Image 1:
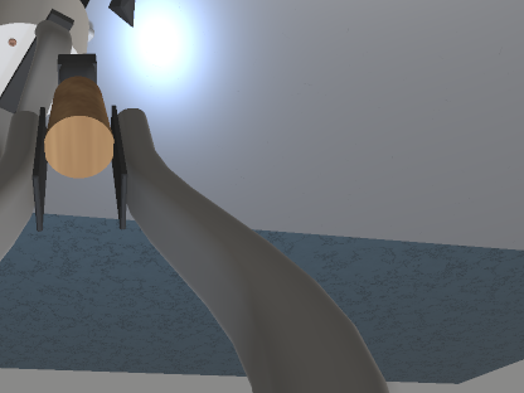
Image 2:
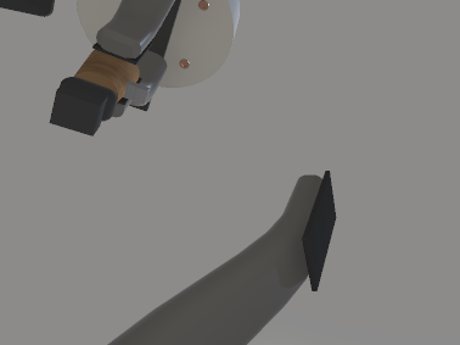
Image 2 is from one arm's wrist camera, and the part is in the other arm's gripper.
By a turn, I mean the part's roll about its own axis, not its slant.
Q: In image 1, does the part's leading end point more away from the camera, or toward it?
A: Away
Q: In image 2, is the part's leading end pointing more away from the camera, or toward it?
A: Toward
